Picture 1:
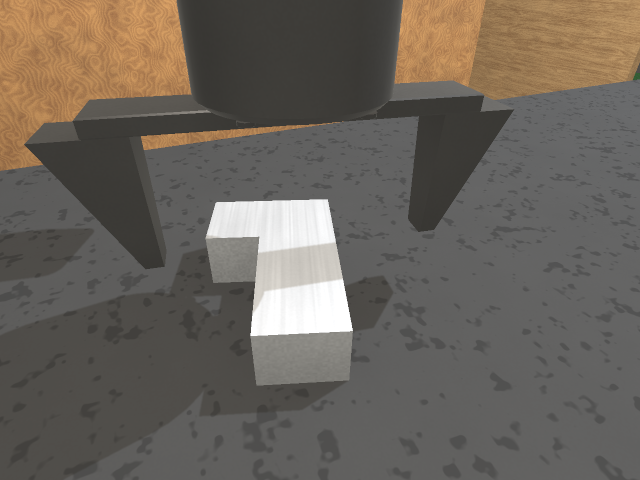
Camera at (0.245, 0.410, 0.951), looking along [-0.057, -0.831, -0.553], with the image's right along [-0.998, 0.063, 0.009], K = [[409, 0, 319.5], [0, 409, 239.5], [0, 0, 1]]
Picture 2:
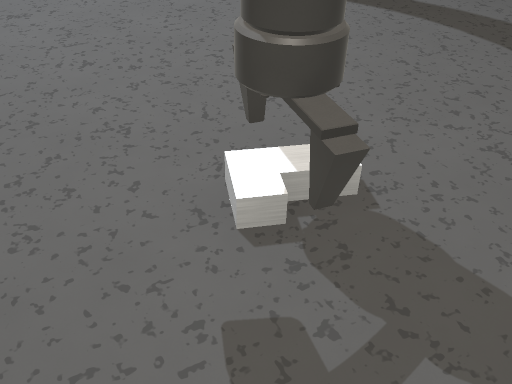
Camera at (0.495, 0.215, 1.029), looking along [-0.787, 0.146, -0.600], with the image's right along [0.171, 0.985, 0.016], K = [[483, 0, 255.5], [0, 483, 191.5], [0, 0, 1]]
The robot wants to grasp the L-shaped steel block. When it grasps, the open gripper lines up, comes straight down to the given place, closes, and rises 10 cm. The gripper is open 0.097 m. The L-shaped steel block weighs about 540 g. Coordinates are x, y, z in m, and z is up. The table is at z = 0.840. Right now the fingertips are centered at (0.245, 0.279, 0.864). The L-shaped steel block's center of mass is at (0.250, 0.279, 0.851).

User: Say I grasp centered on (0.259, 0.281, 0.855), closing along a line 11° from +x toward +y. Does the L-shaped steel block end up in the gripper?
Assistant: Yes

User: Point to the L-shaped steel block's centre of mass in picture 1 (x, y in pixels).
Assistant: (285, 267)
